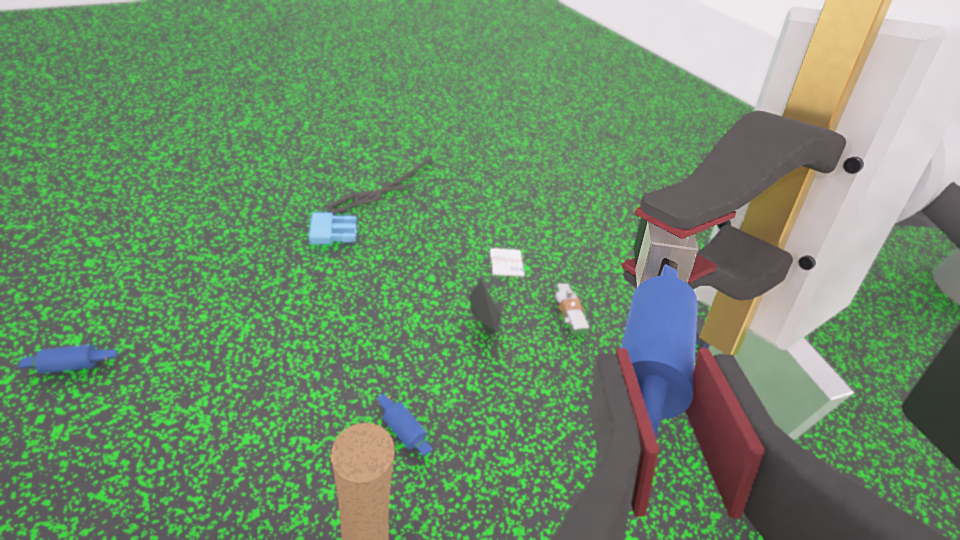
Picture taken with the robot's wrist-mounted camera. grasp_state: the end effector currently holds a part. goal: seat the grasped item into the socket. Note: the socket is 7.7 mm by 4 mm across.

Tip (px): [667, 277]
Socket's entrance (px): [667, 271]
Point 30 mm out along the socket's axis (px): [682, 352]
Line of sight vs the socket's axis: 33°
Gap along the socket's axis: 2.4 mm
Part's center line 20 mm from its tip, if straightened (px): [677, 329]
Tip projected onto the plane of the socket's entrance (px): [666, 272]
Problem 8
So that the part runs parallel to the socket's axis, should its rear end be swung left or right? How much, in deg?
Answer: 10° right
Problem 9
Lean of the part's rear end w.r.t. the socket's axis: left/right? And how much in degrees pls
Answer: 10° left
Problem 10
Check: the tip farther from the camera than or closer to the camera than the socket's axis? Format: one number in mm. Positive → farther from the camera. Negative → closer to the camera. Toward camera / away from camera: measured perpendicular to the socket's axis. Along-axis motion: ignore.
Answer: 0.0
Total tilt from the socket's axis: 10°
